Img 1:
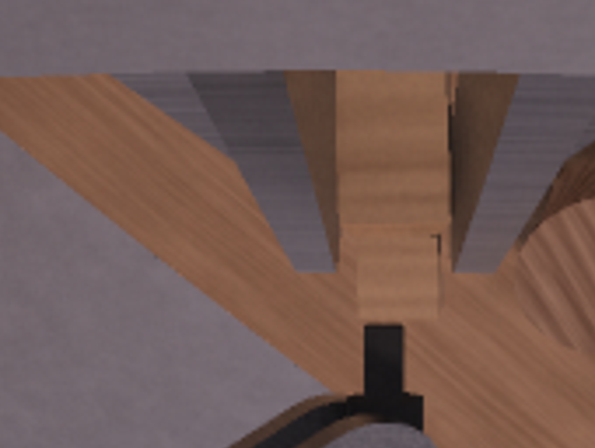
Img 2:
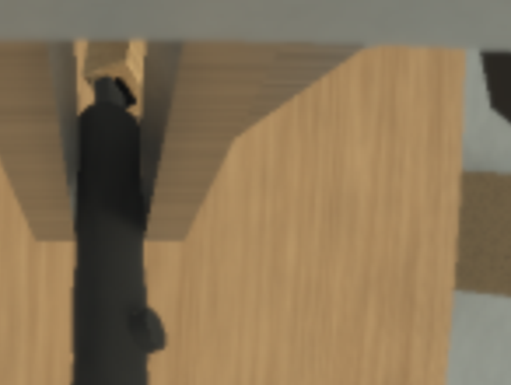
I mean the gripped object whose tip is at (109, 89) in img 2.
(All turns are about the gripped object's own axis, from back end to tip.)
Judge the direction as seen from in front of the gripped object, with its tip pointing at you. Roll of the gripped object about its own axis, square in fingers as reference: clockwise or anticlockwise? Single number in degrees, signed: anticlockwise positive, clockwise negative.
-30

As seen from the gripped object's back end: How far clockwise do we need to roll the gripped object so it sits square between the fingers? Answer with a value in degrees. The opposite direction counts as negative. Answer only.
30
